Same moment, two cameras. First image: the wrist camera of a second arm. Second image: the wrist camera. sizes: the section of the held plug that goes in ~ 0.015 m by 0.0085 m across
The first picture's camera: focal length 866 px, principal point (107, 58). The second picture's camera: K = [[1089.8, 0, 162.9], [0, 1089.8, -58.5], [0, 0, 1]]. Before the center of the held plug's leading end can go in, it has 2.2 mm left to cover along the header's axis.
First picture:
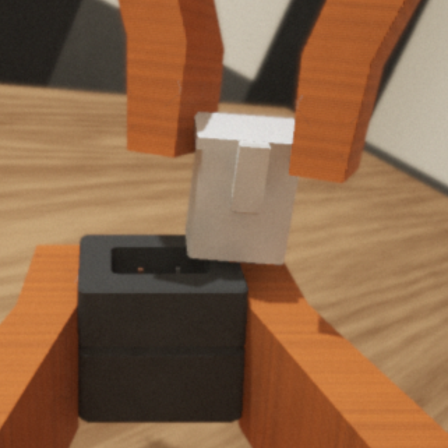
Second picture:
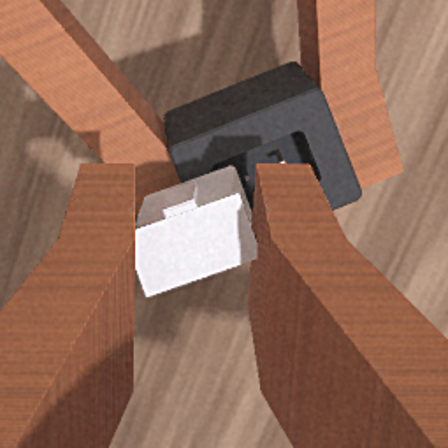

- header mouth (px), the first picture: (159, 260)
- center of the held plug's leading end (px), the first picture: (233, 247)
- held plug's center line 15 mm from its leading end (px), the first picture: (245, 163)
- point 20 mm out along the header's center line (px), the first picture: (161, 141)
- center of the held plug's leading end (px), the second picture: (197, 206)
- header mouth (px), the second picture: (266, 173)
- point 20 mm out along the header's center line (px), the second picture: (286, 216)
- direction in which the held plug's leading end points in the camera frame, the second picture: [0.07, 0.00, 1.00]
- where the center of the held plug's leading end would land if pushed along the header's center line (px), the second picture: (196, 202)
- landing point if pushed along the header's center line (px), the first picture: (232, 259)
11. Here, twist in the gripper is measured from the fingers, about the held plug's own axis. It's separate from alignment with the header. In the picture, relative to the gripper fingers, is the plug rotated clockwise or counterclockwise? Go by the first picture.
It's rotated counterclockwise.
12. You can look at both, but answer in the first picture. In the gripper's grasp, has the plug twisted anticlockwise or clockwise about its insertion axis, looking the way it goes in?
Anticlockwise
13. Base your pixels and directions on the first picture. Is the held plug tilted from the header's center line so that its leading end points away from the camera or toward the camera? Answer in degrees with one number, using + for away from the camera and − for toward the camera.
6
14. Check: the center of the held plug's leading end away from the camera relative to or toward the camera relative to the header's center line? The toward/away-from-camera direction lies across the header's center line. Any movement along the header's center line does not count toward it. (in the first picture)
away
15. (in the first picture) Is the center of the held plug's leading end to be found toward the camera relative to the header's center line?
no
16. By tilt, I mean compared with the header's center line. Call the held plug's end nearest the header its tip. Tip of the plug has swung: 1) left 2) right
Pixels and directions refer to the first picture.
1
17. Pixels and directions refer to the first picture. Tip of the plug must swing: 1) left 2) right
2
